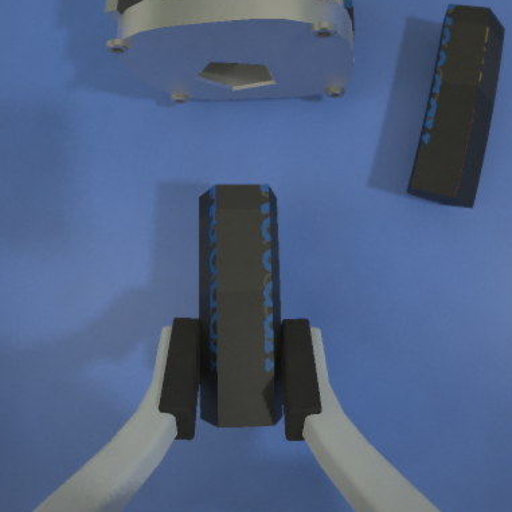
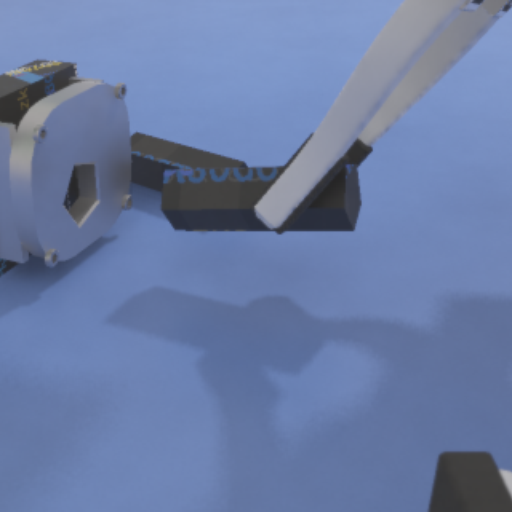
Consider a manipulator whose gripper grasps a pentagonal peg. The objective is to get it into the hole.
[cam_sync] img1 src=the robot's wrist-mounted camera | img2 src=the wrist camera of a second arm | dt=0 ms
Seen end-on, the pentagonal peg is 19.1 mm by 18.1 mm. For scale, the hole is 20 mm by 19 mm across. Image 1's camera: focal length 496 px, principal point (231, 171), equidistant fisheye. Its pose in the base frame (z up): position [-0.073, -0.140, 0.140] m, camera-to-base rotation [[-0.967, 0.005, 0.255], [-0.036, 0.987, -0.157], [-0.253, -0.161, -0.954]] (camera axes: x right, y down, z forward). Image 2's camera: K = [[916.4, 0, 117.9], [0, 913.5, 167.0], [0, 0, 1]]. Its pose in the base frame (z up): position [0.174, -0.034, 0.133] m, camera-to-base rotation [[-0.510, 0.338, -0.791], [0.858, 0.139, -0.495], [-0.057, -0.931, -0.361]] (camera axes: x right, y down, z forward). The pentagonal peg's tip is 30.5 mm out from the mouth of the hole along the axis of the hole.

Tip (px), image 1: (239, 194)
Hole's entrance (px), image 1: (235, 76)
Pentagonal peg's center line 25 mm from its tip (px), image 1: (241, 300)
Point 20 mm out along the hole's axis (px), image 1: (233, 153)
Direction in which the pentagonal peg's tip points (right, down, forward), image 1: [-0.02, -0.95, 0.32]
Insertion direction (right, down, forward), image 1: [0.04, -0.99, 0.16]
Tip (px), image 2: (174, 197)
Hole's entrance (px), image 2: (83, 191)
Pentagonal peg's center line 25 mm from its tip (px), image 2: (254, 195)
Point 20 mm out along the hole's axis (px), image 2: (139, 202)
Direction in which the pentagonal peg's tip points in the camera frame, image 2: [-0.88, 0.03, 0.47]
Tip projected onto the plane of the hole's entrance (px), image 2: (87, 181)
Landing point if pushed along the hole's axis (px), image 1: (243, 72)

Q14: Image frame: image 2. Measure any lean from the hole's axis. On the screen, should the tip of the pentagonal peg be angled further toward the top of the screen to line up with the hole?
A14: Yes

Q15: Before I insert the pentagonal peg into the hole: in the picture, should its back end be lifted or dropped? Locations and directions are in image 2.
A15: Dropped

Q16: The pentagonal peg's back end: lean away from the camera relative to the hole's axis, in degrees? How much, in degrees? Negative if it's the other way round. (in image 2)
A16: +1

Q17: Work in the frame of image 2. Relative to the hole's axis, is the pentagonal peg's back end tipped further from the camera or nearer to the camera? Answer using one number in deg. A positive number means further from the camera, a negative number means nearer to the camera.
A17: +1

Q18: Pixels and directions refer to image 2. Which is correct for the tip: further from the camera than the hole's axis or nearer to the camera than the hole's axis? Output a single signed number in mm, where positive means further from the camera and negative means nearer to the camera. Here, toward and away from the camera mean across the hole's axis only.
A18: +1.2

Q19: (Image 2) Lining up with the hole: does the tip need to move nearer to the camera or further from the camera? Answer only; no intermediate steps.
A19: Nearer

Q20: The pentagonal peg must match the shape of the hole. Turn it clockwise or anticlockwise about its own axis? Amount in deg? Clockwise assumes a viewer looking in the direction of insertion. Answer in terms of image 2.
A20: 1 degree anticlockwise

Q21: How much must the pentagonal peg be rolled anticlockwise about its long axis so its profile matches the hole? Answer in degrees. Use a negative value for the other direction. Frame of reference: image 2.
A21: +1

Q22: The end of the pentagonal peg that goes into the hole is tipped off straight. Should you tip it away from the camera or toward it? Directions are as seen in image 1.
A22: toward

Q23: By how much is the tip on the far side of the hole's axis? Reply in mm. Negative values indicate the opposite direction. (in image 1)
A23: -2.9

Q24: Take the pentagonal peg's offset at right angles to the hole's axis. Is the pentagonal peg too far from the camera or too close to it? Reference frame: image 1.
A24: Too close to the camera, by 2.9 mm.
